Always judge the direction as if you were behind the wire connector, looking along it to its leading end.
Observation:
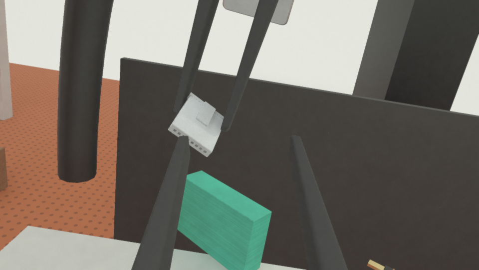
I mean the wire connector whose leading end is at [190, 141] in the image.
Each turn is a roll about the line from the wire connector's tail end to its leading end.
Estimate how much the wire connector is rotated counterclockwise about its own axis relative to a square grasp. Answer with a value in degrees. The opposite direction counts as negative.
25

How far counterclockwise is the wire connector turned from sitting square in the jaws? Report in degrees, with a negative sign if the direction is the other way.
25
